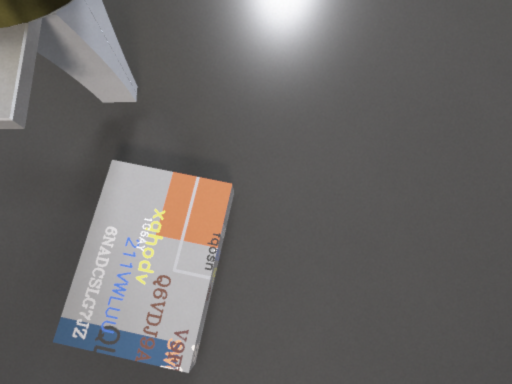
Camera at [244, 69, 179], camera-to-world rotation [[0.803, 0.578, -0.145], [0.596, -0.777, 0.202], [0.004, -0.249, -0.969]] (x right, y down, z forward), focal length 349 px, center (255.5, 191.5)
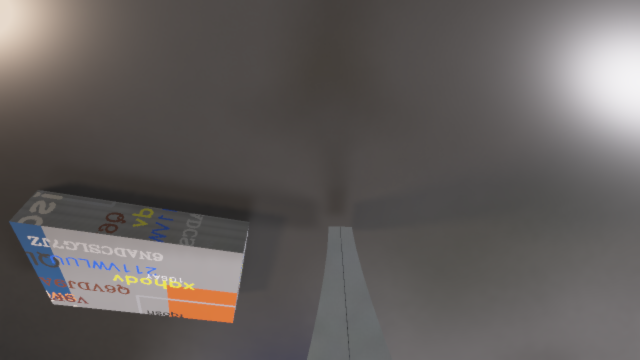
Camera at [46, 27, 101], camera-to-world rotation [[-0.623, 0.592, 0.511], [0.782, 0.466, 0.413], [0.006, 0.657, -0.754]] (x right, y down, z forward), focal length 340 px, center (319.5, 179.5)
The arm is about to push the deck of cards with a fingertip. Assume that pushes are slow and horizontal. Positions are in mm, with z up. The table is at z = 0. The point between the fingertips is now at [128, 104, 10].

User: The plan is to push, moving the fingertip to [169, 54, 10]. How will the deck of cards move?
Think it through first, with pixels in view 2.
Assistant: The push goes from [338, 238] to [186, 240].
In view 2, it goes mostly left.
The center of mass is at [147, 264].
The push's line passes above the center of mass.
Pushing left, above the center of mass, turns it counterclockwise.
Answer: It slides, and turns counterclockwise by about 15° (seen from above).
